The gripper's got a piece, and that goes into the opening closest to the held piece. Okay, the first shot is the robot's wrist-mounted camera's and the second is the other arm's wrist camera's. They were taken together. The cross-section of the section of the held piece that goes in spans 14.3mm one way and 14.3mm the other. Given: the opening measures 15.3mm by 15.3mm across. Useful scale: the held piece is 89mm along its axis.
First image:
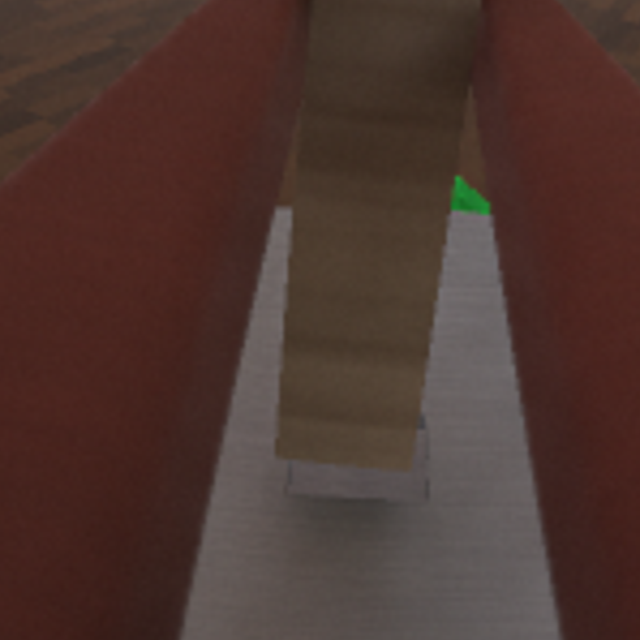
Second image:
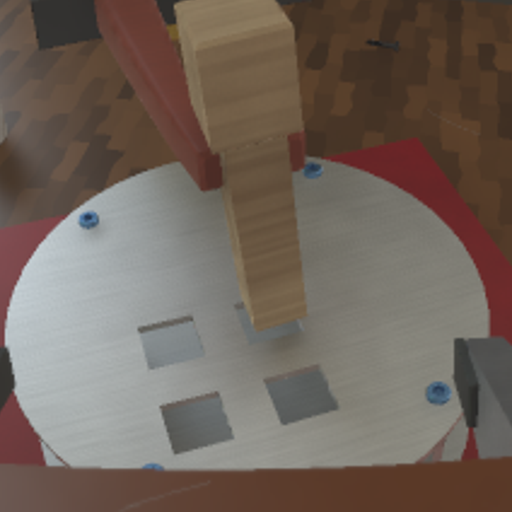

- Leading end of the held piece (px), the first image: (345, 423)
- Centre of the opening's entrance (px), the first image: (359, 453)
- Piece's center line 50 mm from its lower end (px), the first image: (391, 27)
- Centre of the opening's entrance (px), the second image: (268, 317)
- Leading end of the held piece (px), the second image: (273, 305)
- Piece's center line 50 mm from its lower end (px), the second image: (251, 161)
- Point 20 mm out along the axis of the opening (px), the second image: (265, 265)
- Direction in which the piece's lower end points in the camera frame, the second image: [0.05, 0.79, 0.62]
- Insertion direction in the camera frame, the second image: [-0.02, 0.80, 0.60]
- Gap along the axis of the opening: 4.5 mm
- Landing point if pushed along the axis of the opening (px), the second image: (274, 316)
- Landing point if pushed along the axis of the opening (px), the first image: (345, 451)

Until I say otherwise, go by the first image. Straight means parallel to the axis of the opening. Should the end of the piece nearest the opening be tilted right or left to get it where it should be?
right

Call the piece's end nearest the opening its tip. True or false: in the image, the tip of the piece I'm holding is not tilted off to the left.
False

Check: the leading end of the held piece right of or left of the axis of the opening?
Left

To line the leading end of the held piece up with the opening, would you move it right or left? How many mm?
Right, 1.6 mm

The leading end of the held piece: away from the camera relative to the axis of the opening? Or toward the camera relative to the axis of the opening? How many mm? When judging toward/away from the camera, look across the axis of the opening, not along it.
Away, 0.3 mm
